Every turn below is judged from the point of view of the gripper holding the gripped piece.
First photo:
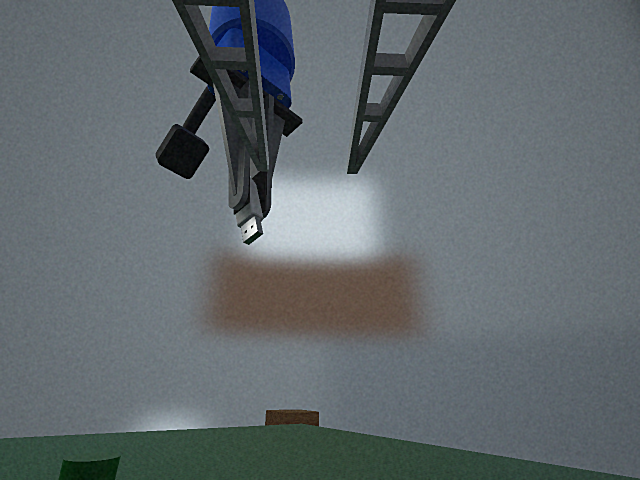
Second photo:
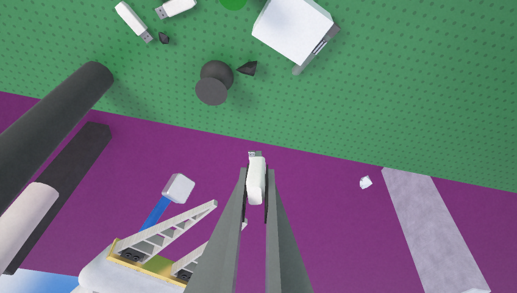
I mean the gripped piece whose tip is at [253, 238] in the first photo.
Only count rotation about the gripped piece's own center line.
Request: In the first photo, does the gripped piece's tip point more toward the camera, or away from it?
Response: Toward
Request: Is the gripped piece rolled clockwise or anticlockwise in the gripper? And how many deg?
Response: Anticlockwise, 7°
